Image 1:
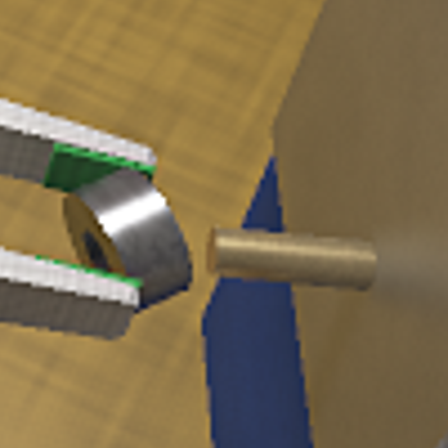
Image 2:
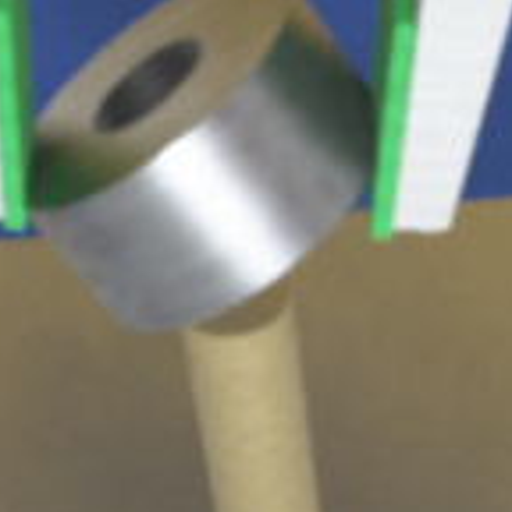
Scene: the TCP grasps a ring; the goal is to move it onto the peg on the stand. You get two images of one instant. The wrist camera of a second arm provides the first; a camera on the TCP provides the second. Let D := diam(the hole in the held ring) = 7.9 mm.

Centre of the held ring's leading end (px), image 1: (155, 228)
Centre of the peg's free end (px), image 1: (211, 251)
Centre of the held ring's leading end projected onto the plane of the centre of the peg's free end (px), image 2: (262, 315)
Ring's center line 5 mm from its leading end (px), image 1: (126, 241)

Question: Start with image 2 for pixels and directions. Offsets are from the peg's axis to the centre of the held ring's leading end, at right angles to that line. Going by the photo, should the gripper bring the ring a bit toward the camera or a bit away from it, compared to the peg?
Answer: A bit away from the camera, 2.1 mm.

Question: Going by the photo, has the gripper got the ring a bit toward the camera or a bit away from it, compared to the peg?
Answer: A bit toward the camera, 2.1 mm.
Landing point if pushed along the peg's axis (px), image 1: (213, 233)

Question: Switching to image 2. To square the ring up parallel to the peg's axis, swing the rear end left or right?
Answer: Right

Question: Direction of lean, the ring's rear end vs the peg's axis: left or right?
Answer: Left
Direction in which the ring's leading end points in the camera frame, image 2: [0.57, 0.61, 0.55]

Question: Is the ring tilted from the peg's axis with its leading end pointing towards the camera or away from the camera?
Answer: Towards

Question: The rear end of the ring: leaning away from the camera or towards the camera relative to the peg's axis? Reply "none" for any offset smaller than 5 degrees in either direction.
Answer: Away
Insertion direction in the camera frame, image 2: [0.11, 0.59, 0.80]
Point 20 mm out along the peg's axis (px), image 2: (191, 32)
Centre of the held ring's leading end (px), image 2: (247, 212)
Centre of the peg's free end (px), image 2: (233, 296)
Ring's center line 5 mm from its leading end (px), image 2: (197, 149)

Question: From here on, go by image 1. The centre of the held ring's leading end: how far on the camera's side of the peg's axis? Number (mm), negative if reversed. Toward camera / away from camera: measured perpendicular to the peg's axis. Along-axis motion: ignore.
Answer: 0.5
